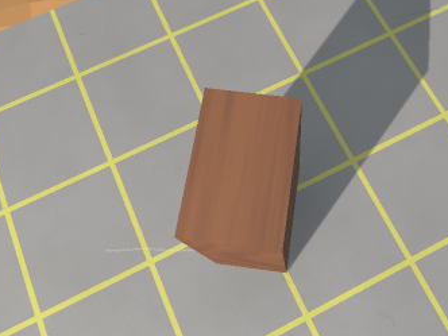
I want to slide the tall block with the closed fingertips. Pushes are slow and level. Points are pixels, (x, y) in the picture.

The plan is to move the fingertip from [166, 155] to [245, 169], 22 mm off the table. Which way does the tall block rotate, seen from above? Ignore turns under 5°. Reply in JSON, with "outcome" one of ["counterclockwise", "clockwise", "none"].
{"outcome": "clockwise"}
